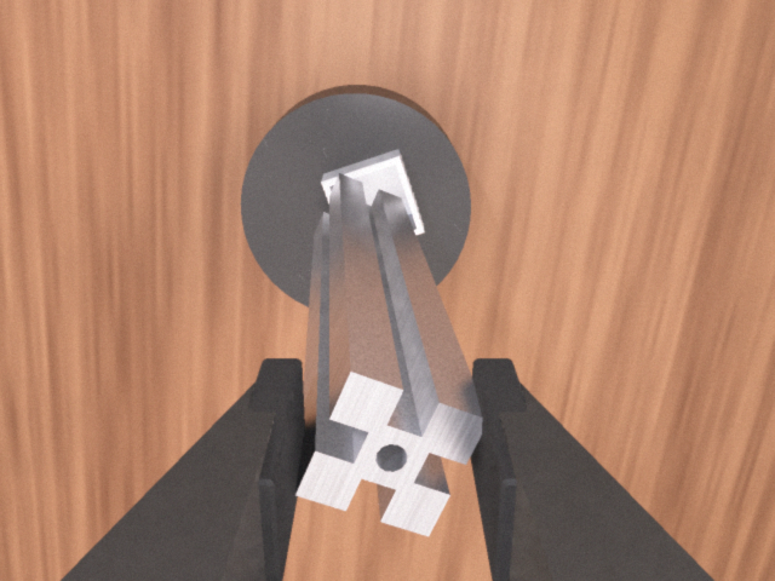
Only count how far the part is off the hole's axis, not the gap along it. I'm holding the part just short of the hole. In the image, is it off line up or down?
down
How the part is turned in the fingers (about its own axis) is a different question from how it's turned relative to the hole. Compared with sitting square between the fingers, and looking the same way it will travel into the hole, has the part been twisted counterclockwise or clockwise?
clockwise
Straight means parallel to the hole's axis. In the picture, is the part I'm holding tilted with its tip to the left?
Yes
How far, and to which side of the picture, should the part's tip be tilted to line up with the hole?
3° to the right
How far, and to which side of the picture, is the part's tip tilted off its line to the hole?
3° to the left
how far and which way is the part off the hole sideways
5 mm left
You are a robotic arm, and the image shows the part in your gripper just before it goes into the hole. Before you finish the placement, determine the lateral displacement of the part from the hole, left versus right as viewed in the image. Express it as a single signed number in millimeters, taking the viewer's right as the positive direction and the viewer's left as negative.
-5 mm
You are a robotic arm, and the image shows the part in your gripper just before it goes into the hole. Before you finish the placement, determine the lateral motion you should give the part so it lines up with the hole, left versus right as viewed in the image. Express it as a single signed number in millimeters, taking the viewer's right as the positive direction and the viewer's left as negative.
+5 mm
